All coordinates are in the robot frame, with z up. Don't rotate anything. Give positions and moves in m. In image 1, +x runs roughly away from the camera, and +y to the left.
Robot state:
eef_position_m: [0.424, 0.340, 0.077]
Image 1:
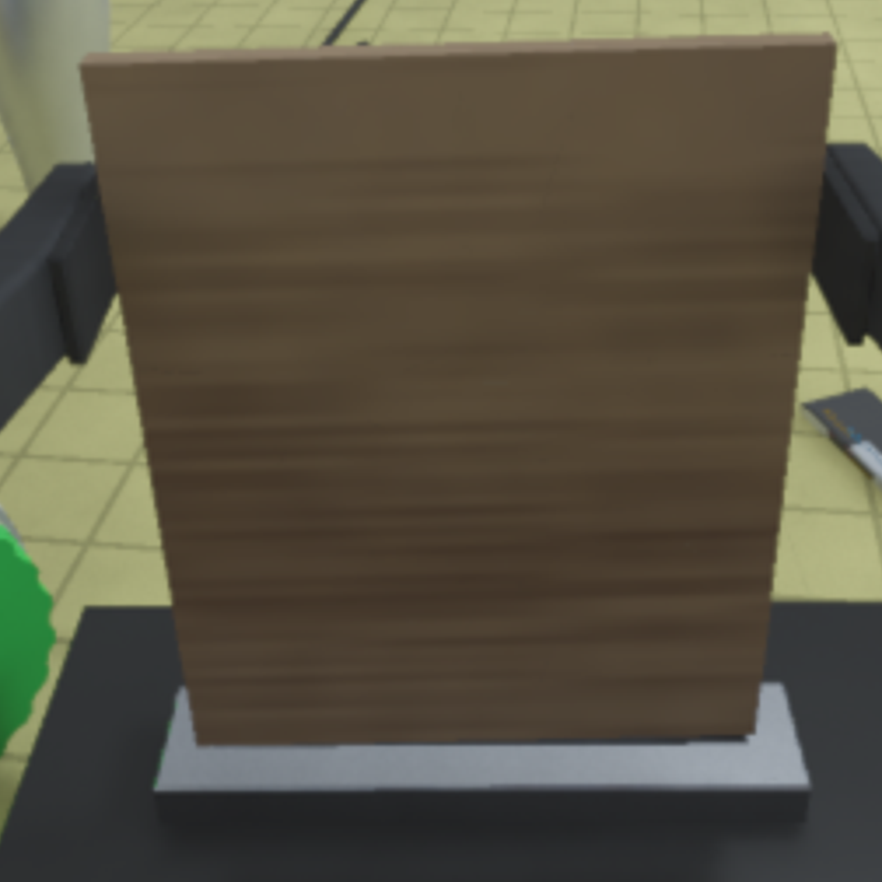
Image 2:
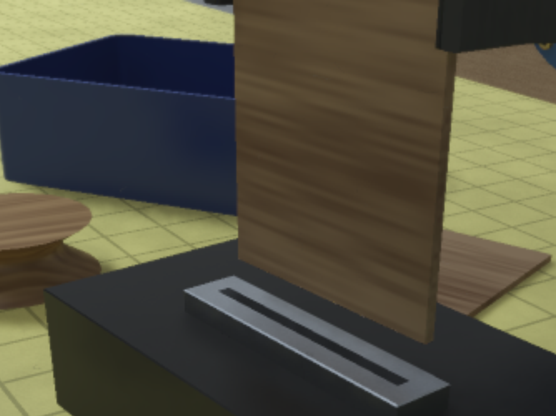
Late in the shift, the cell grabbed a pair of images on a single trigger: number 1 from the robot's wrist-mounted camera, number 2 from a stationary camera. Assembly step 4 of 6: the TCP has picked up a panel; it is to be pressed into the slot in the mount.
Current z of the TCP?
0.077 m
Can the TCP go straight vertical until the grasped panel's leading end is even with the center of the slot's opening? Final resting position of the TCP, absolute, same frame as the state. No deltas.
[0.424, 0.340, 0.069]
